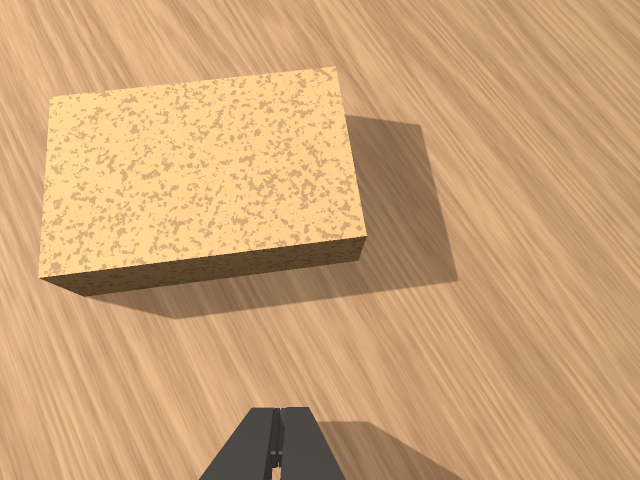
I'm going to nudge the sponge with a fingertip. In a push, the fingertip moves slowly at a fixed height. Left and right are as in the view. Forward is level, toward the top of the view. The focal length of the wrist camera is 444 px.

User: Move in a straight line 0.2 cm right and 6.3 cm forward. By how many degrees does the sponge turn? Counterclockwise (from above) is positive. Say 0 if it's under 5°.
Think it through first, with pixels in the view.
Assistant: The push goes from [281, 414] to [291, 218].
In the view, it goes mostly up.
The center of mass is at [209, 181].
The push's line passes right of the center of mass.
Pushing up, right of the center of mass, turns it counterclockwise.
Answer: 14

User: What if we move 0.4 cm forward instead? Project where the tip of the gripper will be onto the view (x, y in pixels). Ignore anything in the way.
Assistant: [281, 400]

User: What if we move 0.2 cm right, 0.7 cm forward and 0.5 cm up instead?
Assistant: [286, 388]

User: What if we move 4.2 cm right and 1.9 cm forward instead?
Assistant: [417, 349]
